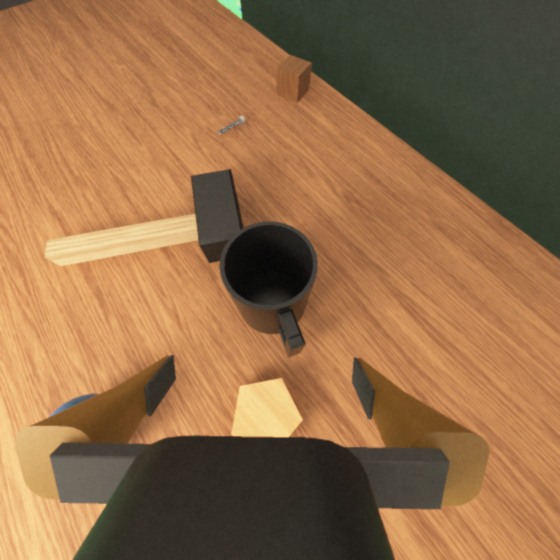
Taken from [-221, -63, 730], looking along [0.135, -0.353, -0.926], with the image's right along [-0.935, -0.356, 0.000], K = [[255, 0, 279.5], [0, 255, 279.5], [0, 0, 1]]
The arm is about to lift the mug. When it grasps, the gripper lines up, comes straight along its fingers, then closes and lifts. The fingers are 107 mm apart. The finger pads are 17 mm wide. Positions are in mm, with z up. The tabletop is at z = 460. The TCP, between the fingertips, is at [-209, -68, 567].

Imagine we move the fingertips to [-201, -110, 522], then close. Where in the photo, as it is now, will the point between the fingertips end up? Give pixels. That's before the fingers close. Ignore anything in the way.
[276, 317]

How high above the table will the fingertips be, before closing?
62 mm

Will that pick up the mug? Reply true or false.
true

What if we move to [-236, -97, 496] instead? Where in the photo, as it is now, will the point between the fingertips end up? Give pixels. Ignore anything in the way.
[309, 351]

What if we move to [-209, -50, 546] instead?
[254, 395]

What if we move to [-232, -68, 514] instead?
[294, 382]

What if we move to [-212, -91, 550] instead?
[281, 338]
